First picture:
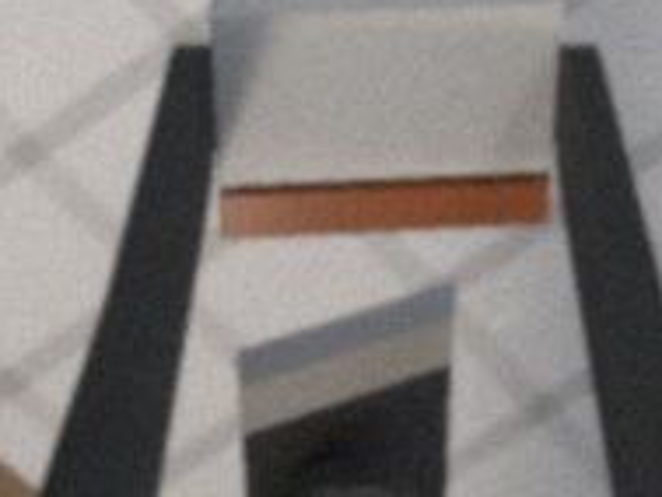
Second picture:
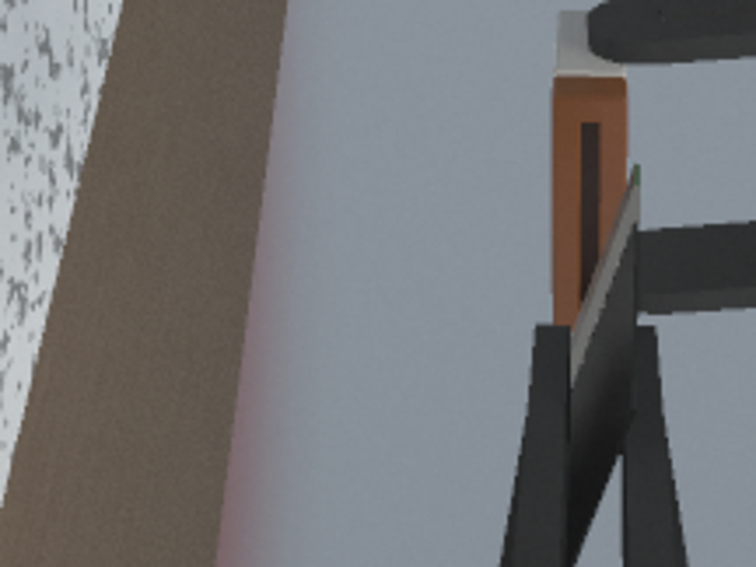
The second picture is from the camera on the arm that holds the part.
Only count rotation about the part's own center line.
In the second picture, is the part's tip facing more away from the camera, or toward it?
away

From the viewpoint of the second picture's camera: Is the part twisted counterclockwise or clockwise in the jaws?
clockwise

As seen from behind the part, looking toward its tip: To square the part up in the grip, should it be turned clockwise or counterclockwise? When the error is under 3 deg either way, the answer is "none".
counterclockwise

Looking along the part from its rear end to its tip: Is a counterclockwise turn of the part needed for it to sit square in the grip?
yes
